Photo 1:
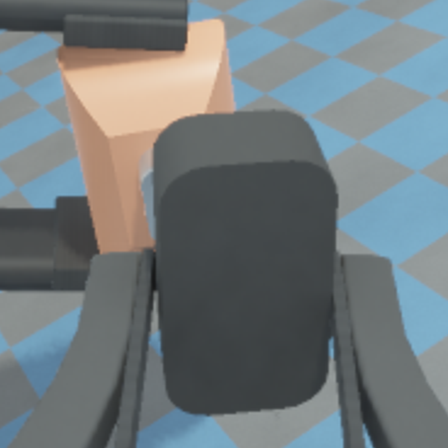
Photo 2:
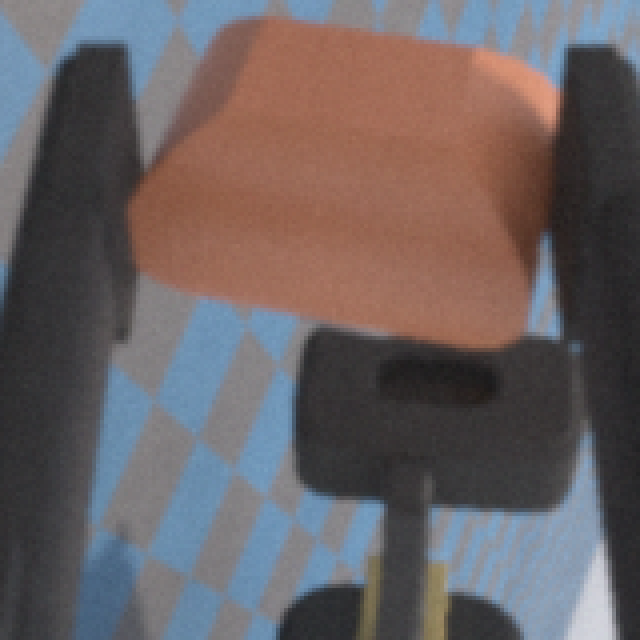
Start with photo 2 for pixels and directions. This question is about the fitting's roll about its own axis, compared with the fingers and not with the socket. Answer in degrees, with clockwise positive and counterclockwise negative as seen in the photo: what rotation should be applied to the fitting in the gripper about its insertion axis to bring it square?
-13°

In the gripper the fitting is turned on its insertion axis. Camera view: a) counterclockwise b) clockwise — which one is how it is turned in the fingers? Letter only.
b

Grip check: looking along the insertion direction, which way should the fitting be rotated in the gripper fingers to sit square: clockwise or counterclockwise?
Counterclockwise

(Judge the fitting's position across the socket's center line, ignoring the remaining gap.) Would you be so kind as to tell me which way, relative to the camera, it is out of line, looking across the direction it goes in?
Toward the camera

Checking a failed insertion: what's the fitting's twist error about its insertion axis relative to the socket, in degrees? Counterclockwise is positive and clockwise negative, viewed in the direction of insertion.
-7°

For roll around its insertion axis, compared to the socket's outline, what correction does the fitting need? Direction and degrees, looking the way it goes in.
Counterclockwise 7°

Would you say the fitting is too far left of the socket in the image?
Yes

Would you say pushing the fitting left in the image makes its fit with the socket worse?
Yes
